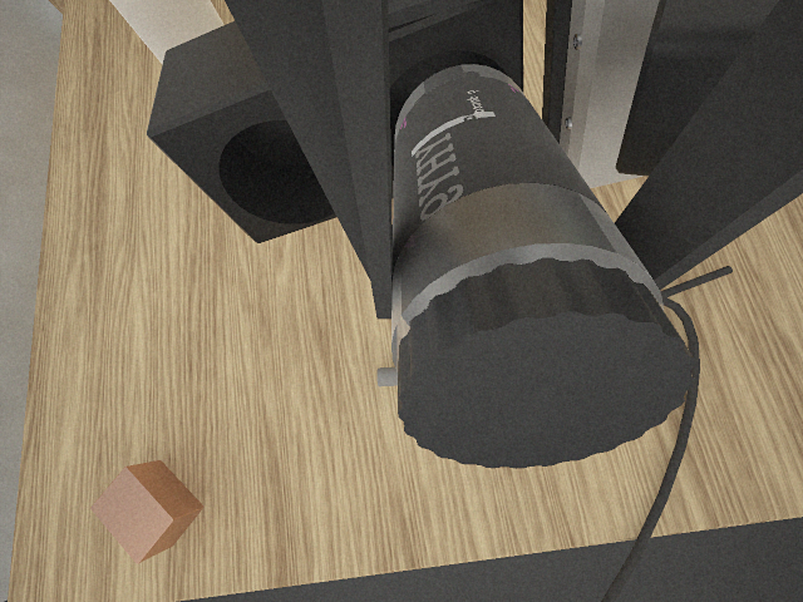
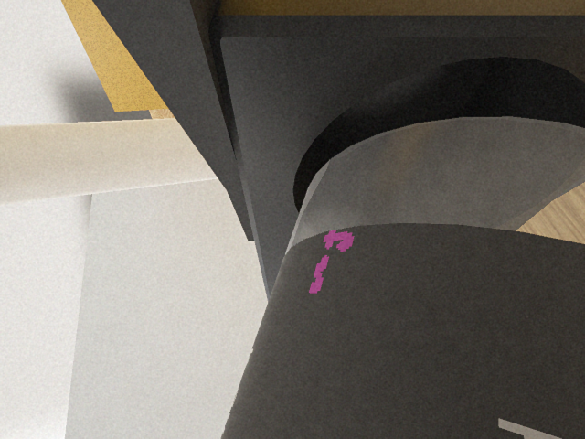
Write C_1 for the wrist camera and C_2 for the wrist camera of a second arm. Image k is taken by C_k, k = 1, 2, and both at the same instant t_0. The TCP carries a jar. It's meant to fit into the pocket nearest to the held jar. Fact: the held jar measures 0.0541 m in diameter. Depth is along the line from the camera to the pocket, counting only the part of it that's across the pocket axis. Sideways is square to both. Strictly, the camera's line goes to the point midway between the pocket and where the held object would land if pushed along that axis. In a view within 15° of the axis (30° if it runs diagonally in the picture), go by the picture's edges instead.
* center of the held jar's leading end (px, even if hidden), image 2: [446, 227]
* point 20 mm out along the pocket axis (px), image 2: [451, 274]
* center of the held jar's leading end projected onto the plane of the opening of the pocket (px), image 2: [429, 178]
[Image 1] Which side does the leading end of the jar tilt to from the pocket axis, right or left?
right
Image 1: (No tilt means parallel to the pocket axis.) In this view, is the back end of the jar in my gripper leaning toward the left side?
Yes
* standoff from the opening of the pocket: 12.3 mm
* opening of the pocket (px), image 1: [445, 124]
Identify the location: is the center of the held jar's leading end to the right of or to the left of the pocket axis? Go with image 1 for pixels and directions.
right
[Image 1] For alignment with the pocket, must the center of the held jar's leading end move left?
yes
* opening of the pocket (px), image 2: [424, 190]
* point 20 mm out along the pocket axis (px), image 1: [456, 156]
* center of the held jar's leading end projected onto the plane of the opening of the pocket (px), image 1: [454, 119]
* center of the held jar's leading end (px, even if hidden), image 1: [461, 138]
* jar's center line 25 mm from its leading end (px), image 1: [469, 167]
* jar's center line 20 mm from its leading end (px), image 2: [439, 335]
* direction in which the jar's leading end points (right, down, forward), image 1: [-0.01, -0.70, 0.72]
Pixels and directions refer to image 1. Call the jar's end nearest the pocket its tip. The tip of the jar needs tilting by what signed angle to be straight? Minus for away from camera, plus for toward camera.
+18°
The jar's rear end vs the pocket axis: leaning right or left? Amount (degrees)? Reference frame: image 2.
17 degrees left
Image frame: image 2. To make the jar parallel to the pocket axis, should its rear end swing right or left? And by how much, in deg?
17 degrees right
